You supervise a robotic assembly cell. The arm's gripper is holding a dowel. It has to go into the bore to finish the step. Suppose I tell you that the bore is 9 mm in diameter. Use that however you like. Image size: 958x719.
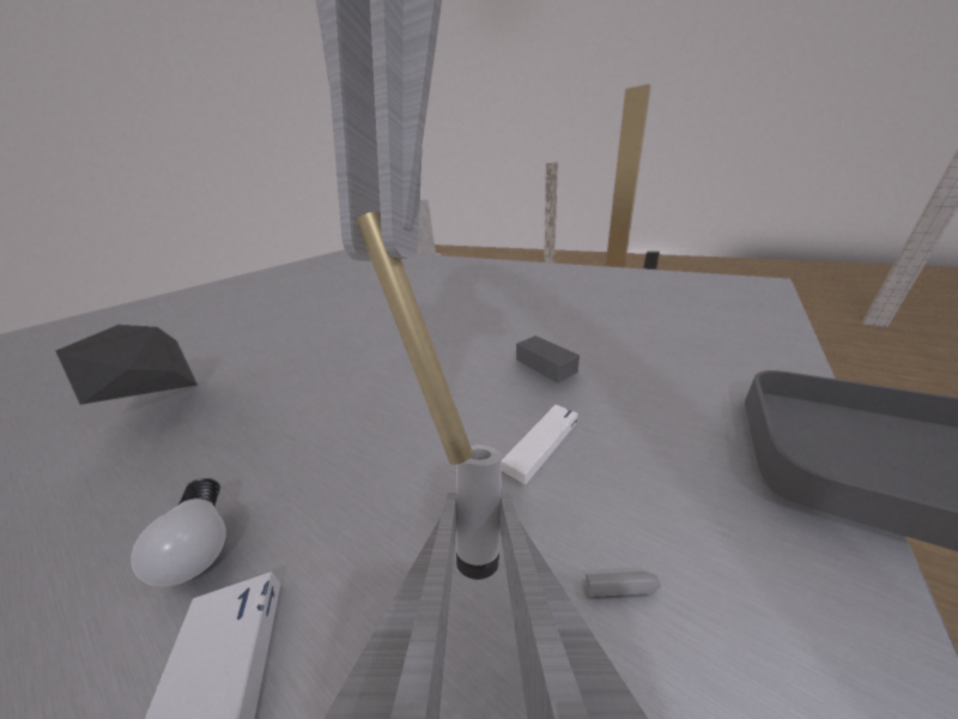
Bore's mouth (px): (479, 454)
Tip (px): (461, 457)
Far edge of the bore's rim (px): (478, 448)
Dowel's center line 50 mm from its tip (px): (405, 311)
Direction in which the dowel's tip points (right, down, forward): [0.33, 0.93, 0.13]
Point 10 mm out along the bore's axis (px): (479, 428)
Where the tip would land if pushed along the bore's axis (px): (461, 470)
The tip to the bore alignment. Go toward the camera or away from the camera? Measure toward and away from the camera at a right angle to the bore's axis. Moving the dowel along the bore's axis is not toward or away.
Away
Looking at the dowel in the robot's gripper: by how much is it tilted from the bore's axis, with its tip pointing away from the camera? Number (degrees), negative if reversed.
-1
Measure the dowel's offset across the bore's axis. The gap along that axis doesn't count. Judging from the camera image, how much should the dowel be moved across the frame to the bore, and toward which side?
6.1 mm toward the right
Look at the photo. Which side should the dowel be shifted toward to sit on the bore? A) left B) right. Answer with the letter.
B
